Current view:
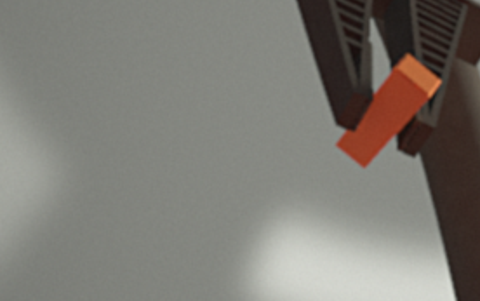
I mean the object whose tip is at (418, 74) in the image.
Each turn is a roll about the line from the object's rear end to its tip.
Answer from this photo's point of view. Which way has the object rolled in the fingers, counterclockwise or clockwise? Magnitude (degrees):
Clockwise, 21°

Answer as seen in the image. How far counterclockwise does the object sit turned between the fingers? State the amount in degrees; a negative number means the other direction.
-21

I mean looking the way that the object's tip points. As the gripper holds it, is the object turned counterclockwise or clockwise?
Counterclockwise
